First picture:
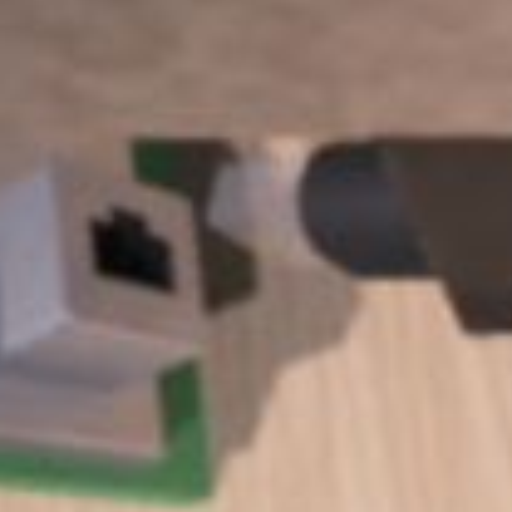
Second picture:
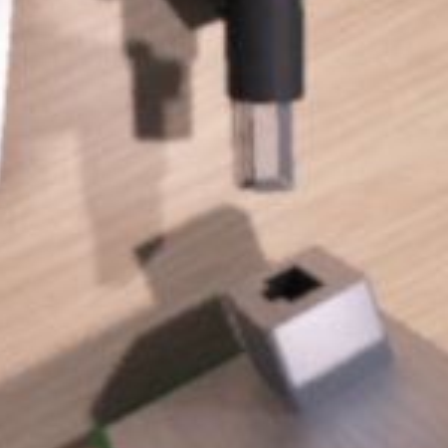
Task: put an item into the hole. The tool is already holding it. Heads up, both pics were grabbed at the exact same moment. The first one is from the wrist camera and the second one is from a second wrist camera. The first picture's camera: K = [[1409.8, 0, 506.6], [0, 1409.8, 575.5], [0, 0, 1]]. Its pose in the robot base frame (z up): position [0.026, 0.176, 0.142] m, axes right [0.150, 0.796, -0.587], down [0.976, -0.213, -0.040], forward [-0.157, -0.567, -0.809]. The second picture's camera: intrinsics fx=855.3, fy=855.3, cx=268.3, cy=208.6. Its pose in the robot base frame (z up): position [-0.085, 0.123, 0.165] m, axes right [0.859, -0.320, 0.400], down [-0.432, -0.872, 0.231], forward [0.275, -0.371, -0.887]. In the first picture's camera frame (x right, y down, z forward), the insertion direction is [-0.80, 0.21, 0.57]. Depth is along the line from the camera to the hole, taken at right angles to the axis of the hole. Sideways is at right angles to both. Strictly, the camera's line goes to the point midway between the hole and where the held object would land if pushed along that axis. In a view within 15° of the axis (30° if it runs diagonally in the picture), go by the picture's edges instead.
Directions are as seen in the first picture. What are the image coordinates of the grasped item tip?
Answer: (247, 216)
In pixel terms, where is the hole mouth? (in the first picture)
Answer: (133, 256)
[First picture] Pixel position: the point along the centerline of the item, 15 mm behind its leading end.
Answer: (347, 213)
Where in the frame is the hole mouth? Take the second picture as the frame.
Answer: (292, 283)
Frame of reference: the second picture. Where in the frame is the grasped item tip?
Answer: (267, 185)
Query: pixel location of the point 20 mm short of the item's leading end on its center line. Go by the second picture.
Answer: (264, 68)
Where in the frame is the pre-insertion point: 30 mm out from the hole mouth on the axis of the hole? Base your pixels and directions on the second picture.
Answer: (238, 132)
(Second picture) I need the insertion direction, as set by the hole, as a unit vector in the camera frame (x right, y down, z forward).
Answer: [0.32, 0.87, 0.37]
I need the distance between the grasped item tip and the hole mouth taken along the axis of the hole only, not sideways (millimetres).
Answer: 19
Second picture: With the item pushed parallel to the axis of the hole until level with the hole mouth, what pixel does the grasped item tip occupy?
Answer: (300, 277)
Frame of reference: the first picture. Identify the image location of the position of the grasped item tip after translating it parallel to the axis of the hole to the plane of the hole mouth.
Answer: (138, 272)
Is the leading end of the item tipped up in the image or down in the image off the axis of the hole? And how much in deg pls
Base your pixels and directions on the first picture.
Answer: 16° up
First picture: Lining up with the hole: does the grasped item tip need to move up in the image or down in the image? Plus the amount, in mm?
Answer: 2 mm up
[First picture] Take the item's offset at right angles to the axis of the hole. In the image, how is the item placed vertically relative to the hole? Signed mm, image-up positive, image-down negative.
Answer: -2 mm
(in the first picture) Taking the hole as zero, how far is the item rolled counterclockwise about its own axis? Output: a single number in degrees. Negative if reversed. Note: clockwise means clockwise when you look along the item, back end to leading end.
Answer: -11
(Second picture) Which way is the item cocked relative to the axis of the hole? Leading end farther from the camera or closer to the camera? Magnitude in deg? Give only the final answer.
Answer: 7° closer
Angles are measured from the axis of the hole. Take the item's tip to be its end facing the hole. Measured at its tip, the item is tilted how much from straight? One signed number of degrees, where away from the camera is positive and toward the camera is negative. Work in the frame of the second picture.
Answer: -7°
